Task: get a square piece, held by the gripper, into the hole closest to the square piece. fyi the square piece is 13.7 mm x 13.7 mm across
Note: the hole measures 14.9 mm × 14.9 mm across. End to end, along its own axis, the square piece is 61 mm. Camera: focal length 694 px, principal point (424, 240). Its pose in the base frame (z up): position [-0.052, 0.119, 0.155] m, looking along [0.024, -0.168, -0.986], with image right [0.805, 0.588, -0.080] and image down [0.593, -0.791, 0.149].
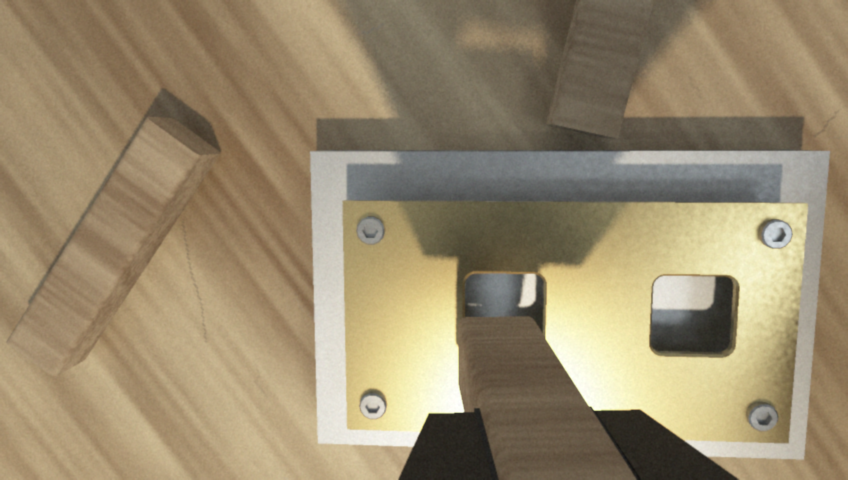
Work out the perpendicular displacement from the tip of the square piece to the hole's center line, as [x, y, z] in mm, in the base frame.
[-1.7, 5.1, 0.0]

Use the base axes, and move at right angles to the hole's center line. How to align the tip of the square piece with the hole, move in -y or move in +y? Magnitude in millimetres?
+y, 5.1 mm

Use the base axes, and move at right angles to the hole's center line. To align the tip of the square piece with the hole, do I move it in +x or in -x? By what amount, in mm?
-x, 1.7 mm

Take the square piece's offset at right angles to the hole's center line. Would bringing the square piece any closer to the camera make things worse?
No

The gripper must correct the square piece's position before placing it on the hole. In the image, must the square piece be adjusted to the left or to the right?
To the right

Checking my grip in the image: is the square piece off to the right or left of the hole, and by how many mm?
Left, 2.2 mm

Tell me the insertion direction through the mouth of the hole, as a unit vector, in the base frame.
[0.00, 0.00, -1.00]

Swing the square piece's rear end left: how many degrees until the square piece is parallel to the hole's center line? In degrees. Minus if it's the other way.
6.2

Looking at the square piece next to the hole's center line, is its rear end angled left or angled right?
right

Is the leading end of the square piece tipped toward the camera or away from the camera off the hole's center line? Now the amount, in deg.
toward, 2.5°

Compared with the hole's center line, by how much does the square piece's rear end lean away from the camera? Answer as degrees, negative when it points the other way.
2.5

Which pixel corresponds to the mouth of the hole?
(504, 312)

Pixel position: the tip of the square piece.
(496, 353)

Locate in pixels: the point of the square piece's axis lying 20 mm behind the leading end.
(514, 399)

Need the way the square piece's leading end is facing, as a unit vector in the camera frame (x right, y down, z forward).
[-0.03, -0.18, 0.98]

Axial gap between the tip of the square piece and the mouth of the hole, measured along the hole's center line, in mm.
Unclear from nearly end-on: roughly 4 to 18 mm. A side view would help.

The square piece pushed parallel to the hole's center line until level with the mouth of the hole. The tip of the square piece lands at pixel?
(495, 338)

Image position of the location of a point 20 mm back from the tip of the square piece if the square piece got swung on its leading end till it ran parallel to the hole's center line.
(499, 395)
